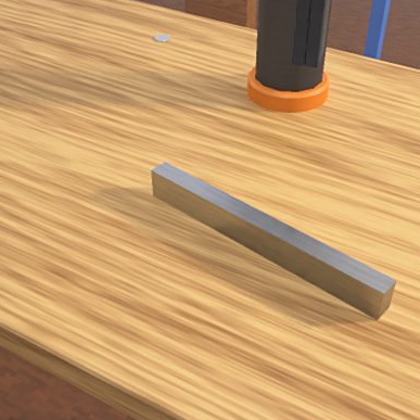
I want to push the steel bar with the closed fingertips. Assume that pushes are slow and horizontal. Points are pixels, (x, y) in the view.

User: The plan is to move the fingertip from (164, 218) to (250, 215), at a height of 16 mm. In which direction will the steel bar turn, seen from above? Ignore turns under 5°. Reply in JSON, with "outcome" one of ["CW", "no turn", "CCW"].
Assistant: {"outcome": "CW"}
